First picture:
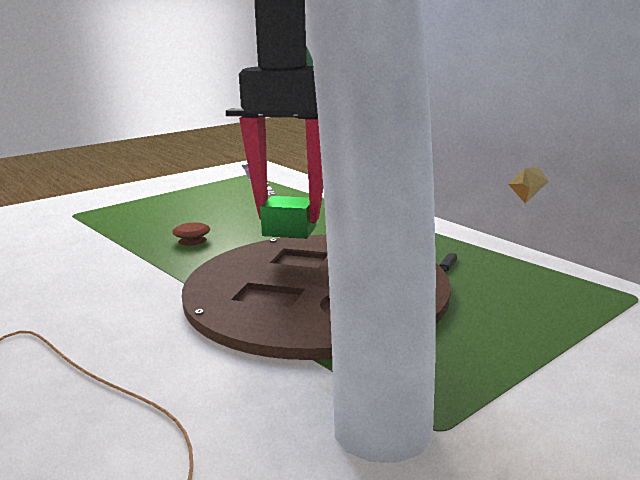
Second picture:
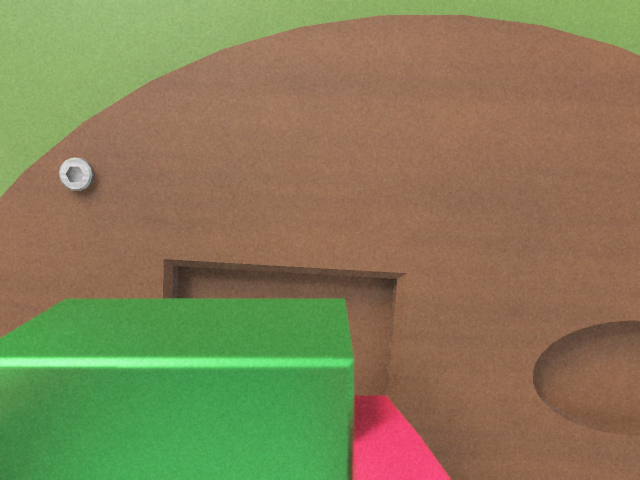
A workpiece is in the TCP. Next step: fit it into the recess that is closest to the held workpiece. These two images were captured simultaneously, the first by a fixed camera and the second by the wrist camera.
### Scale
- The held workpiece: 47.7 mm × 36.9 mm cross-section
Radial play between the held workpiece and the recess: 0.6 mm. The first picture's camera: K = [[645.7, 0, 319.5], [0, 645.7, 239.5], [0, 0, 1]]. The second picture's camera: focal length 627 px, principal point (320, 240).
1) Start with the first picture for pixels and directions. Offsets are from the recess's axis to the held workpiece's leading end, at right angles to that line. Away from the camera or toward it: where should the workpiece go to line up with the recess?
Toward it
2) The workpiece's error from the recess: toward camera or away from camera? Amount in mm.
Away from camera, 5 mm.
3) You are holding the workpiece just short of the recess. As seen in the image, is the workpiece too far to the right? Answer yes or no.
No
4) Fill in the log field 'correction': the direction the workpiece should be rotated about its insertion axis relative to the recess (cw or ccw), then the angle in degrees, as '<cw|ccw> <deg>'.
cw 3
